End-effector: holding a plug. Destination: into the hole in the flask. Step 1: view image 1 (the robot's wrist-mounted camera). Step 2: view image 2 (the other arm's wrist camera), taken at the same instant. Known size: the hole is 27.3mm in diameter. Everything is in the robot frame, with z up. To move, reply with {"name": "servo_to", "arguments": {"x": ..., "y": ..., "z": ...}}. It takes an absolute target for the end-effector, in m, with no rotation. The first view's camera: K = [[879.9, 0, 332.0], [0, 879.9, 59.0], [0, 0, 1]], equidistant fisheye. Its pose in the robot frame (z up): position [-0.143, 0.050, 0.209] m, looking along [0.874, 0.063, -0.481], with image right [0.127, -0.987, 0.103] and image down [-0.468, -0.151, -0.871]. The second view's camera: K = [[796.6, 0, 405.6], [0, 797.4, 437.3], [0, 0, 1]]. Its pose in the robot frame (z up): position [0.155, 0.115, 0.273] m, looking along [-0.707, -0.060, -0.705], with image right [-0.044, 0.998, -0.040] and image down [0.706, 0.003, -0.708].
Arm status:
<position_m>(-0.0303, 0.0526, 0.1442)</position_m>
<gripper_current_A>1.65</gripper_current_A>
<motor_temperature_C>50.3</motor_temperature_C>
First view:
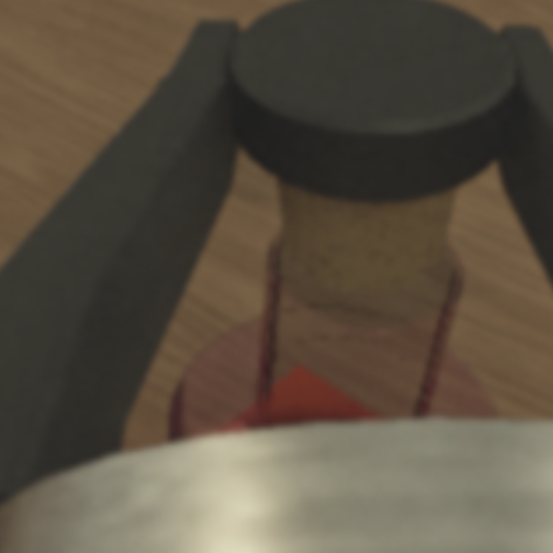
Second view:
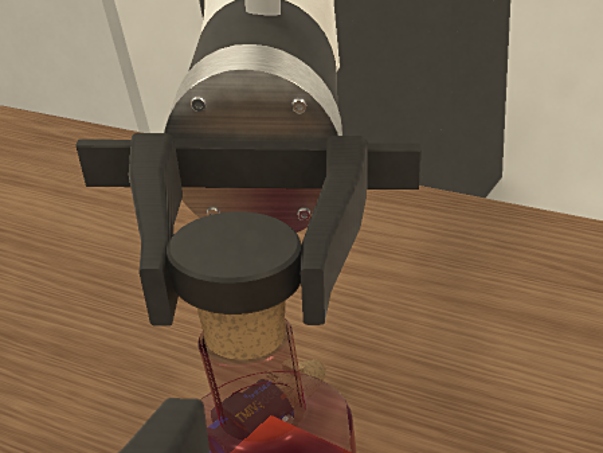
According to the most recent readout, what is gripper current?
1.65 A
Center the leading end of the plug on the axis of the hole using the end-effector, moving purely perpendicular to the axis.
{"name": "servo_to", "arguments": {"x": -0.0332, "y": 0.0516, "z": 0.1442}}
